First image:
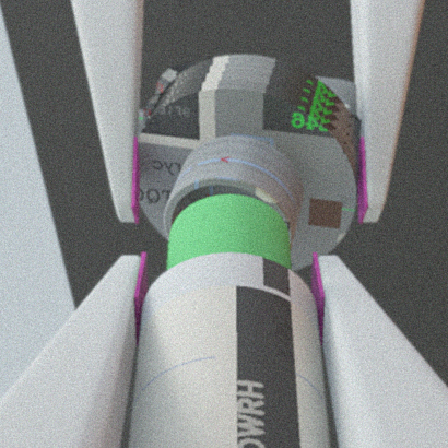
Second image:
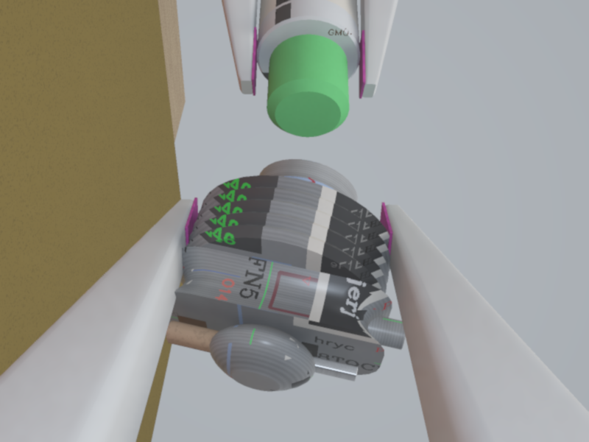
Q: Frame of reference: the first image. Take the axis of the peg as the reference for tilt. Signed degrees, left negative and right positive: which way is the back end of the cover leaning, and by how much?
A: +12°
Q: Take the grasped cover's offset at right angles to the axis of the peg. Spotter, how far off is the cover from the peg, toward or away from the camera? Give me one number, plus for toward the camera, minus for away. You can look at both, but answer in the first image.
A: -11.1 mm
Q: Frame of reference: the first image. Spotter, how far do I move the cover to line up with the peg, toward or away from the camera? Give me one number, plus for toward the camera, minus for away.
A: +11.1 mm
